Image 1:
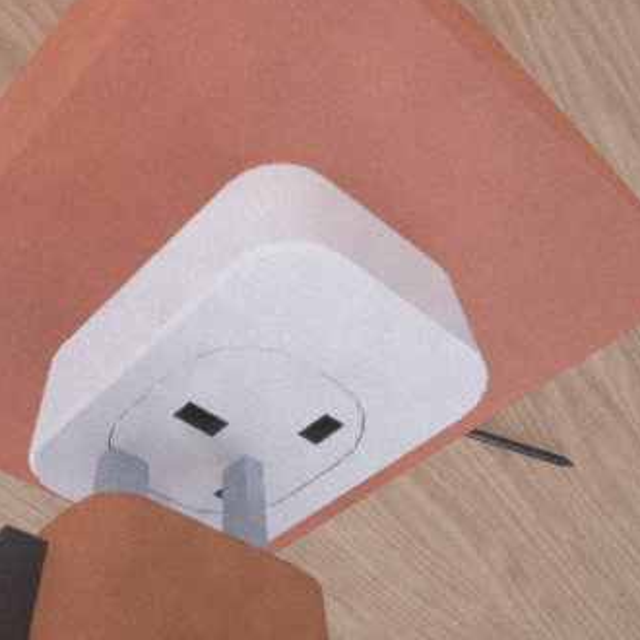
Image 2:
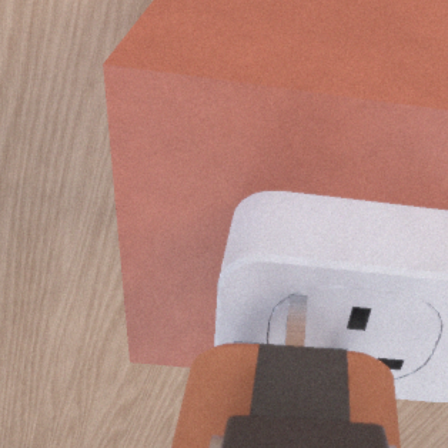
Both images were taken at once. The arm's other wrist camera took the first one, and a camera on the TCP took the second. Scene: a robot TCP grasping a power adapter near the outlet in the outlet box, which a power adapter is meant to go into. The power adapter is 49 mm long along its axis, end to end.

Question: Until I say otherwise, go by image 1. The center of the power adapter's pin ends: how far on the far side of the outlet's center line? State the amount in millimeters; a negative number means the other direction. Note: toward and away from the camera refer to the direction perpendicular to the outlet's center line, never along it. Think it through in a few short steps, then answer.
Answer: Image 1: tip at (160, 475), outlet at (235, 438)
Image 2: tip at (294, 324), outlet at (353, 337)
Let g be the gap along the axis, d the offset away from image 1's camera, and s the offset to the right in image 1
s ≈ -12.8 mm
In image 1 it looks 5.8 mm out along the axis: 0.79 g + 0.61 d + 0.04 s = 5.8
In image 2 it looks -13.8 mm across the axis (right is positive): -0.89 d + 0.46 s = -13.8
Solving: g = 1.1 mm, d = 8.9 mm
Final answer: +8.9
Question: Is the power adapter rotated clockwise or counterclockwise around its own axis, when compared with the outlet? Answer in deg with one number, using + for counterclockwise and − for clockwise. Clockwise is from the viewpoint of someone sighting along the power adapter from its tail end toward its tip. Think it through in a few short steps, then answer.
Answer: Across its tip, its midline runs from (105, 449) to (211, 499)
Matched to the outlet, that would run from (106, 448) to (210, 500)
So it's rolled about 2° counterclockwise
Final answer: +2
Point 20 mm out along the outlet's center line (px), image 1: (238, 554)
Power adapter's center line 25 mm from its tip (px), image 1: (149, 628)
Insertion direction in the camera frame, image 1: [0.00, -0.54, 0.84]
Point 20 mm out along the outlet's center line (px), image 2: (356, 422)
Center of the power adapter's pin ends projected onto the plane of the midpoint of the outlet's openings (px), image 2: (294, 320)
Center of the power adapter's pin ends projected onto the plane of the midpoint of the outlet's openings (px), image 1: (160, 469)
